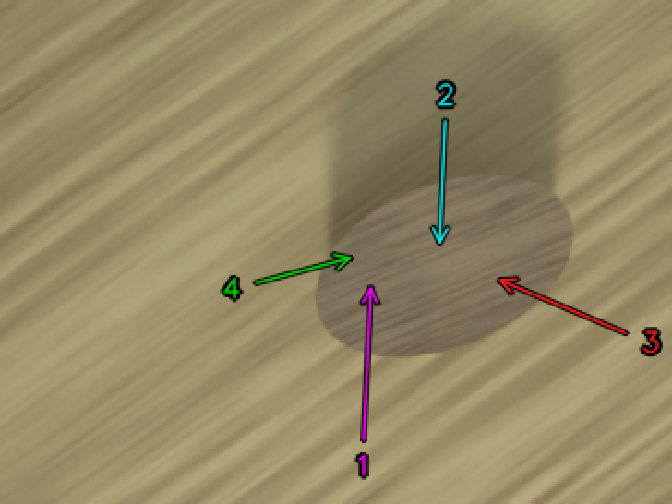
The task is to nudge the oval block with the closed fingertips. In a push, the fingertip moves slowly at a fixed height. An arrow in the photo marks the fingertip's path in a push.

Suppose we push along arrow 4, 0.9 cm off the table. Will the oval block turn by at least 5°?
No
